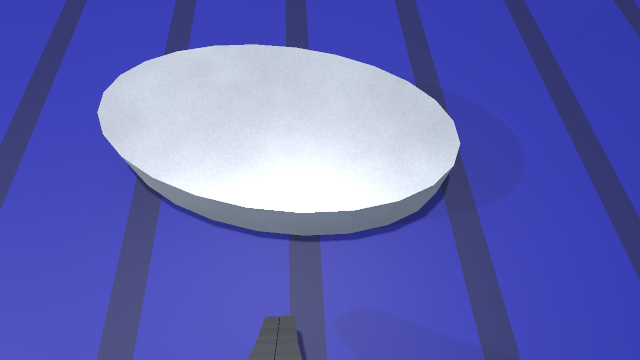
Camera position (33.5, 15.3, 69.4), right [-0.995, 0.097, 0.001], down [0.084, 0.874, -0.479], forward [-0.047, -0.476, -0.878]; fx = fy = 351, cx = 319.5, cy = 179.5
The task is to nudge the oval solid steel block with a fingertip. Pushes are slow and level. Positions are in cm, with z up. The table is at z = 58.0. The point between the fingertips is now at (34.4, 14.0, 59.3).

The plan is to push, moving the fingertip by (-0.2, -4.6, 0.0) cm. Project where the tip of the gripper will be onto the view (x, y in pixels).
(279, 174)

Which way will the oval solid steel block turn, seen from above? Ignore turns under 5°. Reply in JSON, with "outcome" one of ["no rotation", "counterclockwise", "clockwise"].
{"outcome": "no rotation"}
